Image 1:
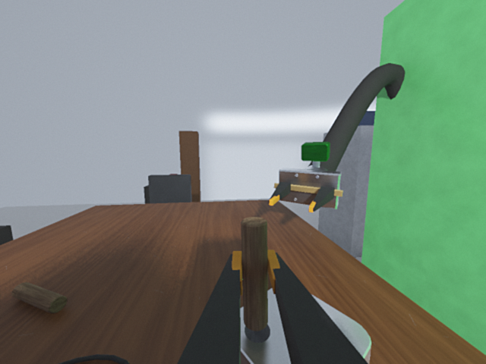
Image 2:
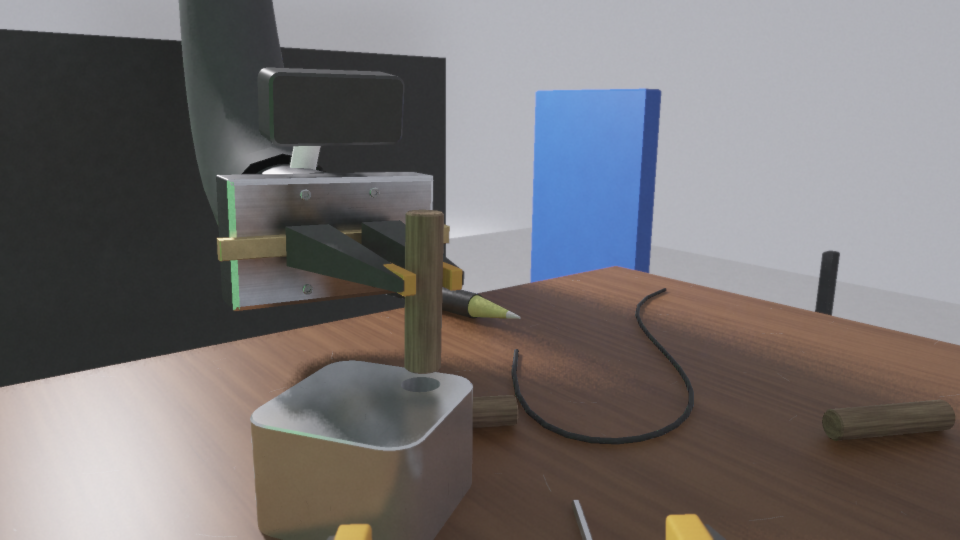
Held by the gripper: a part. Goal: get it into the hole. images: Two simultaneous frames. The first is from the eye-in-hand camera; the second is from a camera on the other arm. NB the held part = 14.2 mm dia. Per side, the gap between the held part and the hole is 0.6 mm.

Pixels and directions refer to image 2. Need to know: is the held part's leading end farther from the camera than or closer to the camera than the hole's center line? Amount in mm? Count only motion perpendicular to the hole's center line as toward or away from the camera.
farther, 0.8 mm

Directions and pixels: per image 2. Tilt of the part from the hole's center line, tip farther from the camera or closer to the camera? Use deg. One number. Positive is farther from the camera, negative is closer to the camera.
-1

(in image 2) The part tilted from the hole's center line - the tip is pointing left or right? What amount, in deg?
left, 1 degree

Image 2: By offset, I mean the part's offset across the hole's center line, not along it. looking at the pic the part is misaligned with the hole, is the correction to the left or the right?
to the left
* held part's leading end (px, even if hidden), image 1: (255, 321)
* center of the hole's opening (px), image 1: (257, 330)
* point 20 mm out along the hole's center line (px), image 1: (257, 299)
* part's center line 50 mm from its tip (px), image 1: (254, 239)
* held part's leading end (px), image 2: (422, 368)
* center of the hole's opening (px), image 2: (420, 384)
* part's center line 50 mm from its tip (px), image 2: (424, 241)
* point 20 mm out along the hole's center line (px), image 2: (420, 335)
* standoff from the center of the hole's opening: 6.4 mm
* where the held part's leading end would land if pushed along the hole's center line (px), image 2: (422, 383)
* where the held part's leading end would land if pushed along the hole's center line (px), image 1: (255, 330)

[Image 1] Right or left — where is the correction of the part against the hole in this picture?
Right

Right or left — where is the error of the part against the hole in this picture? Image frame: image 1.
Left
